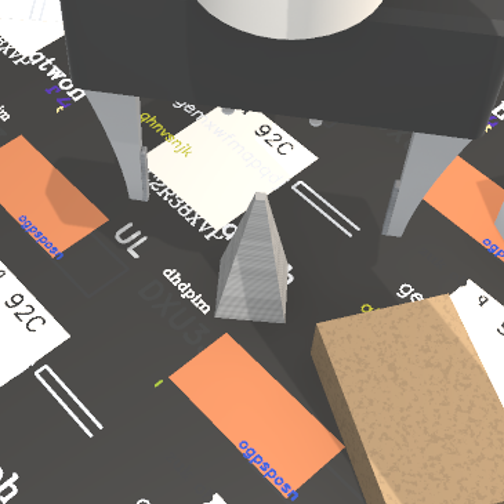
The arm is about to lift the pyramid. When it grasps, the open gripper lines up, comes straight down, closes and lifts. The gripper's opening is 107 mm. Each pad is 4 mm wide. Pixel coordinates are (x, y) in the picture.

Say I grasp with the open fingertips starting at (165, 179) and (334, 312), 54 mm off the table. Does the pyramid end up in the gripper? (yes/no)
no
